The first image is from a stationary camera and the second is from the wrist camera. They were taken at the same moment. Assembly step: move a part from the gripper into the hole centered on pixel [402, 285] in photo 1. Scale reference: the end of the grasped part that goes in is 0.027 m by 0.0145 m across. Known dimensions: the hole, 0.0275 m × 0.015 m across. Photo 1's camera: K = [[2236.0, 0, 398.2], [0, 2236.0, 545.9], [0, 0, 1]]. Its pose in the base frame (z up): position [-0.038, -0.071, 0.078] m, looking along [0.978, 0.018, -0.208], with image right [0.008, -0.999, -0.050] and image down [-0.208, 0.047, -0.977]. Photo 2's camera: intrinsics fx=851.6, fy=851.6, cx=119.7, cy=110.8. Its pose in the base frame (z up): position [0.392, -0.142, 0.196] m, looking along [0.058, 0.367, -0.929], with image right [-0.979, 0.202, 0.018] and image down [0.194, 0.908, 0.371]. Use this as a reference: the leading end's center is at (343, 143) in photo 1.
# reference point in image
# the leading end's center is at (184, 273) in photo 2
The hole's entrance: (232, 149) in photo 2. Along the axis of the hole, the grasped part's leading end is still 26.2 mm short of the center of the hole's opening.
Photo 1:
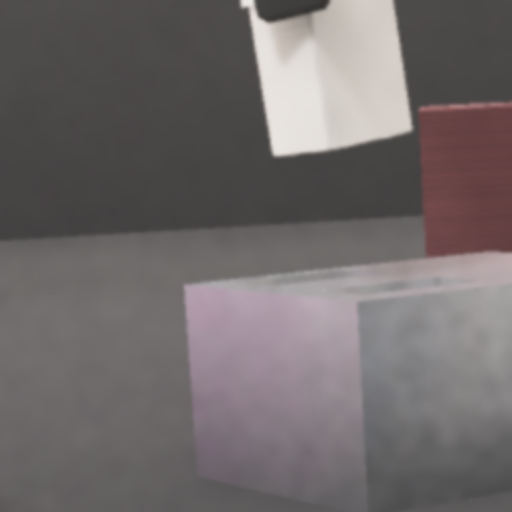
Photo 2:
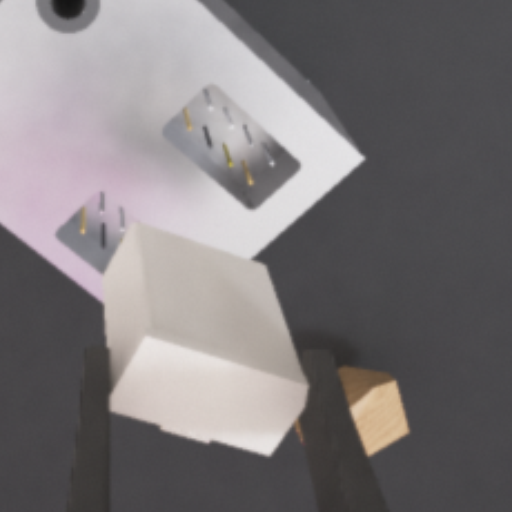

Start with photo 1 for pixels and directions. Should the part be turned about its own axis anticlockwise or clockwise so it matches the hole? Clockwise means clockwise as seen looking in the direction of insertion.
Clockwise

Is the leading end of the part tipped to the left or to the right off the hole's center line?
Right

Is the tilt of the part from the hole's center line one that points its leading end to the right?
Yes

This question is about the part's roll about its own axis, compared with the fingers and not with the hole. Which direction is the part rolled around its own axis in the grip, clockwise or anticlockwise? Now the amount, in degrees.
Clockwise, 23 degrees

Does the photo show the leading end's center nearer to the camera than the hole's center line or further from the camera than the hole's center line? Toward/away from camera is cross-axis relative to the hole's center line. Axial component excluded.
Further
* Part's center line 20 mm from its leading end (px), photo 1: (327, 37)
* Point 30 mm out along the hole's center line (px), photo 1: (394, 122)
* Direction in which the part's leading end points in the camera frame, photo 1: [0.15, 0.96, 0.23]
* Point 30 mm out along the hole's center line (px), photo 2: (257, 221)
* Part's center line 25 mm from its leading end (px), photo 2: (205, 374)
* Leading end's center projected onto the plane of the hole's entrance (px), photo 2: (173, 204)
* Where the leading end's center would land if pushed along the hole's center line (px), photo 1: (351, 281)
